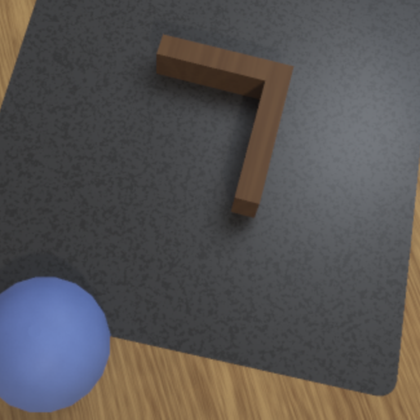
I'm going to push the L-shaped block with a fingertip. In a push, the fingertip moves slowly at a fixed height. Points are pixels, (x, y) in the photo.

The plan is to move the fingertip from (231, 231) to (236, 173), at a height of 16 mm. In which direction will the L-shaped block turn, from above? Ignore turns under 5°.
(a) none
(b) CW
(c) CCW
a
